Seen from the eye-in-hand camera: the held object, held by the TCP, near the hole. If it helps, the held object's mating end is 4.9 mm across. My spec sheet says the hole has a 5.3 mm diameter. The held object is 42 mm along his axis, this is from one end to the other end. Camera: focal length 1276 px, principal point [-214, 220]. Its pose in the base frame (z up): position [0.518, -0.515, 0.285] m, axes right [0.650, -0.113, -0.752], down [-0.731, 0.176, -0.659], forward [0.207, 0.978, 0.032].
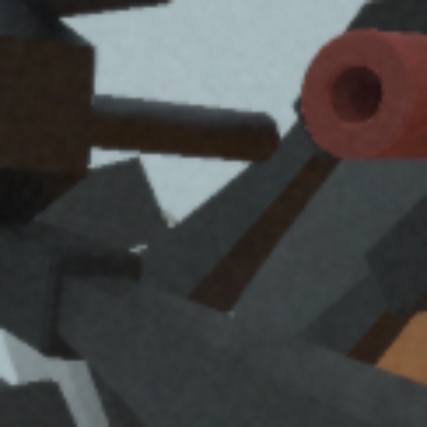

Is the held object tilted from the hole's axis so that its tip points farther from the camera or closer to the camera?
closer
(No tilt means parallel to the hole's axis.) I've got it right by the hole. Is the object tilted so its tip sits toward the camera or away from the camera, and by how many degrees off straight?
Tip toward the camera, 3°
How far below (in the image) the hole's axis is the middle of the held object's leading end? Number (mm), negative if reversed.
4
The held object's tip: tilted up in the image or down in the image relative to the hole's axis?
down
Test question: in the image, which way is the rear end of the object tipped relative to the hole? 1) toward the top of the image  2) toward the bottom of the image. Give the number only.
1
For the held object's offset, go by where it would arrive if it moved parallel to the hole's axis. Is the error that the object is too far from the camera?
Yes
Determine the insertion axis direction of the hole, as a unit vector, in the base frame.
[0.68, 0.40, -0.61]
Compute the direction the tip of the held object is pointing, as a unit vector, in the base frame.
[0.64, 0.37, -0.67]
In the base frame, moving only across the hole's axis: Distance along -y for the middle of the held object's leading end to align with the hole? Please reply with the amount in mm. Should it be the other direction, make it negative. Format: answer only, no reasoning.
8
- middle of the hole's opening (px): [353, 94]
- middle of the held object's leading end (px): [258, 137]
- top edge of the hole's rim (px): [354, 65]
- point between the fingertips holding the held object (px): [18, 116]
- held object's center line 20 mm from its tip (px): [98, 121]
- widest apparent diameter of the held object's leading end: 51 px
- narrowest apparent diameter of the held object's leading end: 40 px
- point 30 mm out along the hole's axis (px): [113, 85]
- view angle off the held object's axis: 42°
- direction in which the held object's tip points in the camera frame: [0.88, 0.04, 0.47]
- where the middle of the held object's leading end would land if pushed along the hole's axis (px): [278, 137]
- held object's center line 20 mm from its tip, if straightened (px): [105, 135]
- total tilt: 4°
